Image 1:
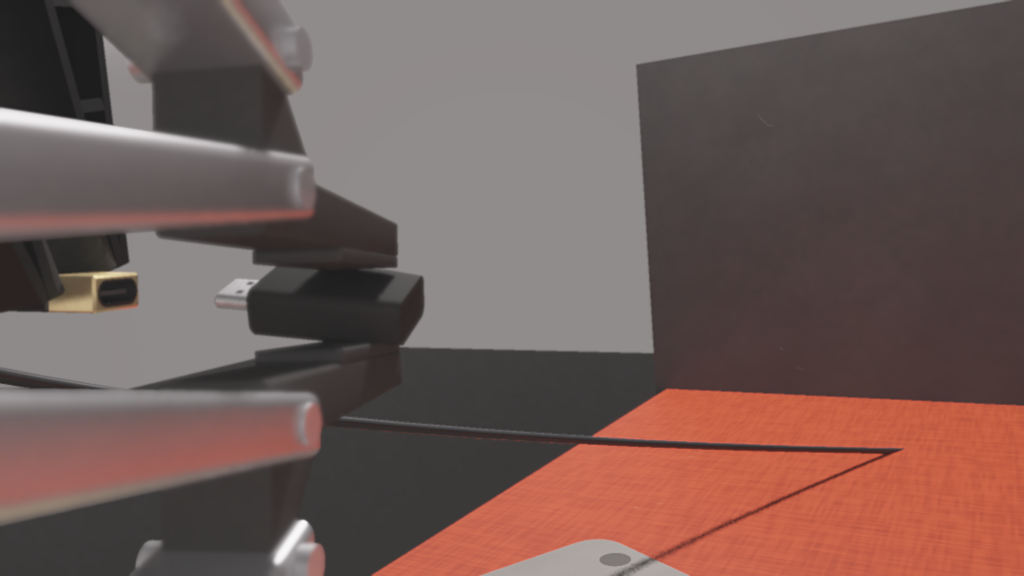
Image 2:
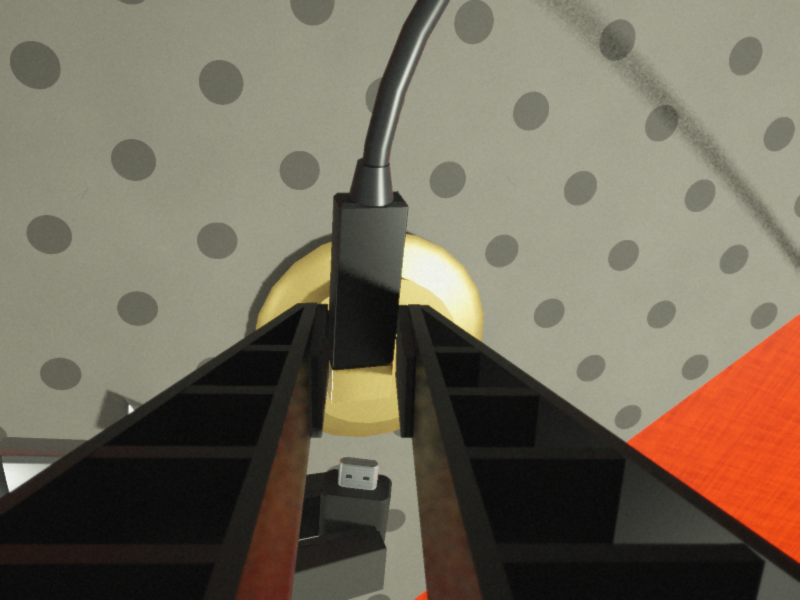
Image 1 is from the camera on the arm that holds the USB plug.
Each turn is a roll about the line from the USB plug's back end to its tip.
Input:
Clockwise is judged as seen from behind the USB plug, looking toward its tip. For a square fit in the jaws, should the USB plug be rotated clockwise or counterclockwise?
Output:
clockwise
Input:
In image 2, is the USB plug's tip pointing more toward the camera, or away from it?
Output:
toward
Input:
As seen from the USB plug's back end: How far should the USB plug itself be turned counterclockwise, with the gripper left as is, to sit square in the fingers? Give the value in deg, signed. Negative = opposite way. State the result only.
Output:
-23
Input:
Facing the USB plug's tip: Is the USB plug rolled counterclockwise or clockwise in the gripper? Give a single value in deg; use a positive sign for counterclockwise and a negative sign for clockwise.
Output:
-23
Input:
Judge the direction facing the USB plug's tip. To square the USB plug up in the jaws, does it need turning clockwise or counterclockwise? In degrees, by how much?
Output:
23° counterclockwise
